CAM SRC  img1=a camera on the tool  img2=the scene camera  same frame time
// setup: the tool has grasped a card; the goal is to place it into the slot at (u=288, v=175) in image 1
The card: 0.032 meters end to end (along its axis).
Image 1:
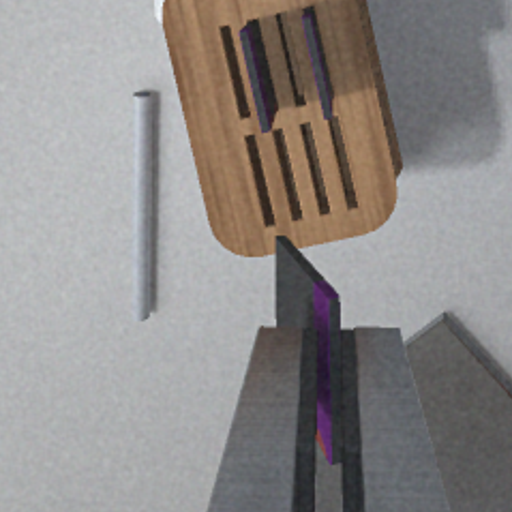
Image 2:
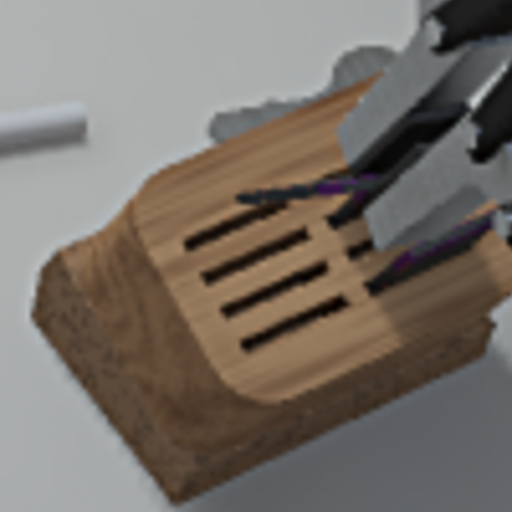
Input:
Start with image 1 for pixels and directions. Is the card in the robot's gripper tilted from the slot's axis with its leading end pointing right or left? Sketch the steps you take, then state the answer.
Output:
Leading end at (280, 298)
30 mm back along its center line: (331, 373)
If it were straight, that would be at (265, 407)
The difference has a component of 60.5 px right
At about 6.58 px/mm, that's 60.5 / 6.58 = 9.2 mm
Its back end leans asin(9.2 / 30) = 18° that way, so its leading end points left
So: Left
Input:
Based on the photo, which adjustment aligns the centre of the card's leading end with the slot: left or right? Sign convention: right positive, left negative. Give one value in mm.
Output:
-2.7
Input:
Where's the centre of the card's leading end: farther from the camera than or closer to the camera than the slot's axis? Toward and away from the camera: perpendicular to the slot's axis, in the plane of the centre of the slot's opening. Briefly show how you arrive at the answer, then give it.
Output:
Image 1: leading end at (280, 298), slot at (288, 175)
Image 2: leading end at (293, 190), slot at (257, 256)
Let g be the gap along the axis, d the offset away from image 1's camera, and s the offset to the right in image 1
s ≈ 2.7 mm
In image 1 it looks 23.0 mm out along the axis: 0.35 g + 0.94 d - 0.02 s = 23.0
In image 2 it looks 12.6 mm out along the axis: 0.49 g - 0.68 d - 0.55 s = 12.6
Solving: g = 41.4 mm, d = 9.1 mm
So: Farther
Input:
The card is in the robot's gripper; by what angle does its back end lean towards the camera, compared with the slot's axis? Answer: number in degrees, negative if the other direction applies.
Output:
11
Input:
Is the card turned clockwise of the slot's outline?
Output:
Yes.
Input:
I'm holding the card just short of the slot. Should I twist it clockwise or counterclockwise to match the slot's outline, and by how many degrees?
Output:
Counterclockwise, 13 degrees.
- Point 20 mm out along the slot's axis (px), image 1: (282, 206)
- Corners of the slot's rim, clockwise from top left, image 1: (272, 130), (282, 128), (303, 219), (293, 221)
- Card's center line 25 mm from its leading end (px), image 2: (376, 181)
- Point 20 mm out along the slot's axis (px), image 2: (296, 218)
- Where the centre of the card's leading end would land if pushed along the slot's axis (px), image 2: (213, 270)
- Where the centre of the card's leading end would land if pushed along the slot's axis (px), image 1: (292, 211)
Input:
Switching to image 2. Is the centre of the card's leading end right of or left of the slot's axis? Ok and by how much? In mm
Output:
Left, 9.0 mm
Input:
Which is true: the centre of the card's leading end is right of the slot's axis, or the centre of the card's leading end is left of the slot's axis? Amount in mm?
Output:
Left, 9.0 mm
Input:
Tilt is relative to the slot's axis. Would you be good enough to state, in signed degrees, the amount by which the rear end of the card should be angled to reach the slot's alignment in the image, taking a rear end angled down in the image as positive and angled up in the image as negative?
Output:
-17°
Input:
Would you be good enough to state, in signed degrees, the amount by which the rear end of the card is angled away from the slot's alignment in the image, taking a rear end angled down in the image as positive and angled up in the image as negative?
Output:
+17°
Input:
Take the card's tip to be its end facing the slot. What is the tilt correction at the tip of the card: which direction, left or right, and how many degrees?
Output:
Right, 12°
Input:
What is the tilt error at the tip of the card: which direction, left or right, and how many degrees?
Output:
Left, 12°
